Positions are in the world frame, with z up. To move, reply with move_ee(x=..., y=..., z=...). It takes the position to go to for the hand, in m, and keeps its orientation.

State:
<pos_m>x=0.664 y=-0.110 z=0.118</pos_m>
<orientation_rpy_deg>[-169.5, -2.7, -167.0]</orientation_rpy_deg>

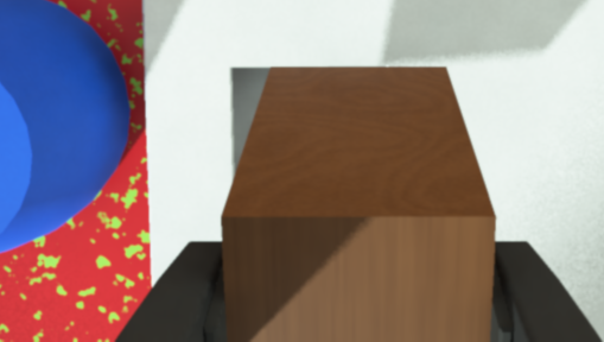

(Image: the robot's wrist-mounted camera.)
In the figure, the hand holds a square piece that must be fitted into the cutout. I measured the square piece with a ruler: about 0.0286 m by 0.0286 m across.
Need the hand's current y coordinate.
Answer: -0.110
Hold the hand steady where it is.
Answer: move_ee(x=0.664, y=-0.110, z=0.118)
